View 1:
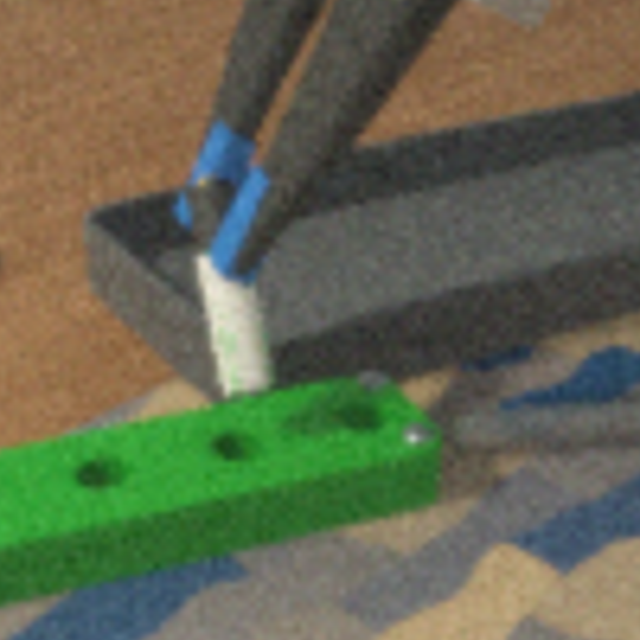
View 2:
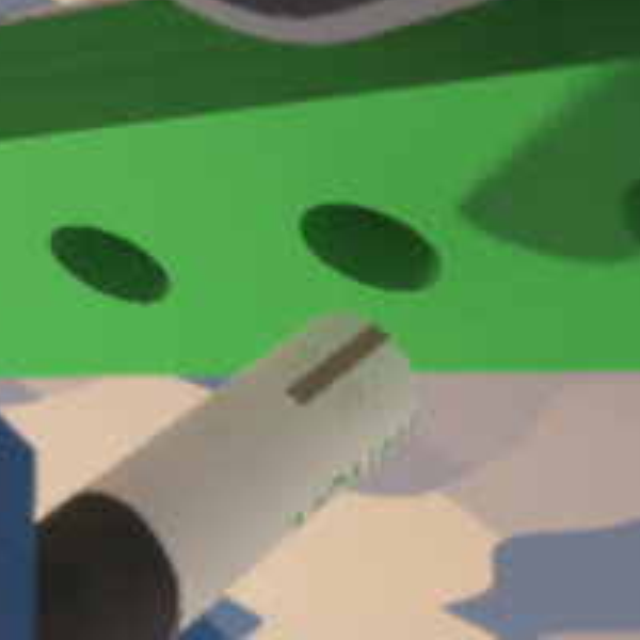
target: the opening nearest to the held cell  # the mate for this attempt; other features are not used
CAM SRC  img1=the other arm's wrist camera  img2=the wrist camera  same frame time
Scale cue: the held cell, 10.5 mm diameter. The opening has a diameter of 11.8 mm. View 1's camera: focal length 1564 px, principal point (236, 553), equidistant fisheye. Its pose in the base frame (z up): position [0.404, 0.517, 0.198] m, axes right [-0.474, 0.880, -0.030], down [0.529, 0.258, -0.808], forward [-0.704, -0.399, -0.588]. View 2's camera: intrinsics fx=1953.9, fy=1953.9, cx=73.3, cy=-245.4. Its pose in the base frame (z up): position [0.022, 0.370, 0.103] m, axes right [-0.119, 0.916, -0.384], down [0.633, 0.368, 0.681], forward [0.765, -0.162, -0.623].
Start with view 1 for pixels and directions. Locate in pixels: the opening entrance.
(235, 445)

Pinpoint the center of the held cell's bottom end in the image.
(249, 390)

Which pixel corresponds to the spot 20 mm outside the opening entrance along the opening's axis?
(232, 361)

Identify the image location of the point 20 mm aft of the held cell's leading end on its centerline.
(231, 296)

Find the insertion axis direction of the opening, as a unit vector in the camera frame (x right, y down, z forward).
[0.03, 0.81, 0.59]

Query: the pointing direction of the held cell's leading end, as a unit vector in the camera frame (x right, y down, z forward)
[0.19, 0.98, 0.07]

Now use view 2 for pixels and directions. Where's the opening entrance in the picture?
(369, 248)

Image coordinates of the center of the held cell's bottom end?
(358, 377)

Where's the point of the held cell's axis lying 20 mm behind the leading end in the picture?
(199, 503)

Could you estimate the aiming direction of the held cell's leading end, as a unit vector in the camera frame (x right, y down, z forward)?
[0.64, -0.18, 0.75]

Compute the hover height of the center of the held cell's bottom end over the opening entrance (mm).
12

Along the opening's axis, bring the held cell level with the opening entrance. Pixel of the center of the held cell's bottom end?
(404, 241)

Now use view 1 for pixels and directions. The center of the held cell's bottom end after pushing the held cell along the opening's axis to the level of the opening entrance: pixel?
(251, 440)

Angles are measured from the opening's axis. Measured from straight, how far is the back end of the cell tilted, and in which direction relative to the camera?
32°, away from the camera

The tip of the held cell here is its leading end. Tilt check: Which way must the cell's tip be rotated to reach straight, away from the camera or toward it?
The tip must be rotated 32° away from the camera.

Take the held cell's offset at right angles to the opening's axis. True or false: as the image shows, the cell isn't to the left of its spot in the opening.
True

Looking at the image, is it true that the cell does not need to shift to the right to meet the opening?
Yes

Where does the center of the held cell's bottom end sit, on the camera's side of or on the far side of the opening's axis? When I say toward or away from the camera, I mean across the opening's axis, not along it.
Far side

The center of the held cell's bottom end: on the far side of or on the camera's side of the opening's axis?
Far side

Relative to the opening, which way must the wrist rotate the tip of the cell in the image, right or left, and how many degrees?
Left, 9 degrees
